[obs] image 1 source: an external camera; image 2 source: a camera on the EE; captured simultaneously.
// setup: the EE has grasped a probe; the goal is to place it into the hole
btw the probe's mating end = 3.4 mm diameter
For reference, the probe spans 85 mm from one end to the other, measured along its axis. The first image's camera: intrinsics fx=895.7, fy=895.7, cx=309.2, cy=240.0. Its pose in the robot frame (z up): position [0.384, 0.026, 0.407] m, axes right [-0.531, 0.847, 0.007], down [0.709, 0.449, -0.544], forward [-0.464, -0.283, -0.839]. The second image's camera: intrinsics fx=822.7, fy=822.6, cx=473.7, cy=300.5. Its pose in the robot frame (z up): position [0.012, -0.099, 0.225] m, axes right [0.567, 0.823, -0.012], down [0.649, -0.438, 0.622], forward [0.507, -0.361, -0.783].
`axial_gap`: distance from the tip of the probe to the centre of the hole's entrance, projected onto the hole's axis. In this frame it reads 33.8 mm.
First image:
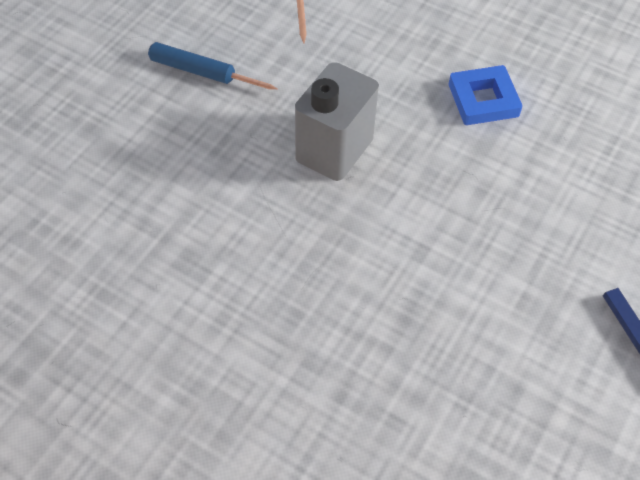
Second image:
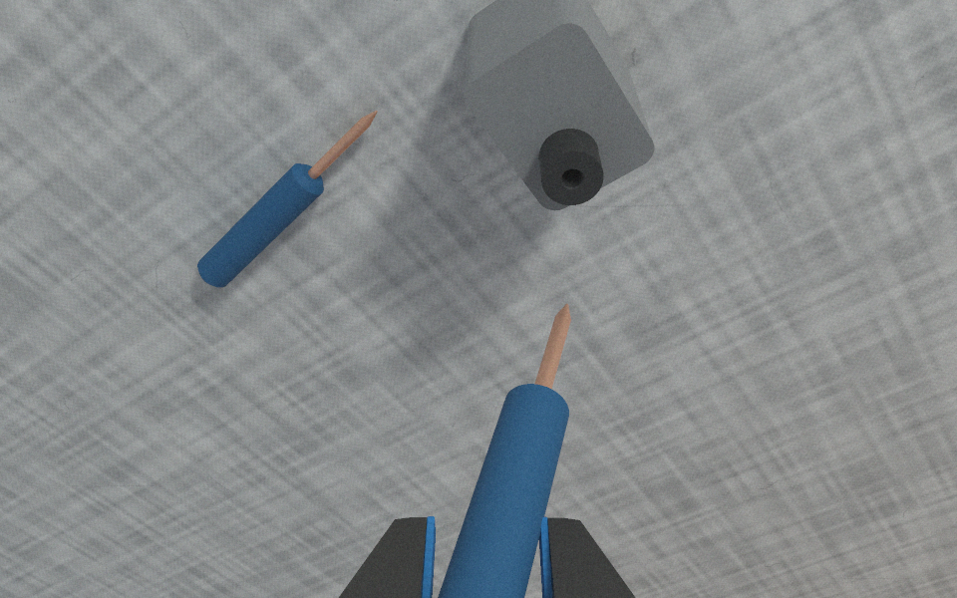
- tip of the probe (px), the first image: [303, 43]
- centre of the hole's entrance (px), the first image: [325, 88]
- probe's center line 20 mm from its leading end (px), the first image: [300, 7]
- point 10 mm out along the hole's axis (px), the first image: [325, 75]
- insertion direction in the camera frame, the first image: [-0.01, 0.54, 0.84]
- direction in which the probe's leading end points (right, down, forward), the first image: [0.07, 0.72, 0.69]
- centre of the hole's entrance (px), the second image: [572, 179]
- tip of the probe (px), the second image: [567, 304]
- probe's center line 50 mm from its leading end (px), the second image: [514, 483]
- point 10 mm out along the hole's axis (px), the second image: [576, 201]
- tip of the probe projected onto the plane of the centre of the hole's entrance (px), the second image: [556, 217]
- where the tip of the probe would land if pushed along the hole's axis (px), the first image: [303, 90]
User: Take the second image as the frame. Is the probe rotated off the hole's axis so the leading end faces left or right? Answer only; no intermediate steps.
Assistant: right
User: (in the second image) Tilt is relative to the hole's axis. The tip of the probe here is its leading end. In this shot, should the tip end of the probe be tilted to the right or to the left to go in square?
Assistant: It should be tilted to the left.
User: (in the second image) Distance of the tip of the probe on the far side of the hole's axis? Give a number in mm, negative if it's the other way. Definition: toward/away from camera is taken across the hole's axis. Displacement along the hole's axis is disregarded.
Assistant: +10.1
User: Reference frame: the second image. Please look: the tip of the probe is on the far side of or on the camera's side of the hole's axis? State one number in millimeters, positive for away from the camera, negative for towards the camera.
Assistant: +10.1
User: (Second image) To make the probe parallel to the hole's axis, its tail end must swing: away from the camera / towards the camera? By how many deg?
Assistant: away, 4 deg
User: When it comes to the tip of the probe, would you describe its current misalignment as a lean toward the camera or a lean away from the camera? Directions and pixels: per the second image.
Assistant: Away
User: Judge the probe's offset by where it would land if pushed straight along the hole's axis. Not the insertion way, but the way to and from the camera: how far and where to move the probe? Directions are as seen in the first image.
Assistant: 1.7 mm farther from the camera
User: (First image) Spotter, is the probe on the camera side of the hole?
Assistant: Yes
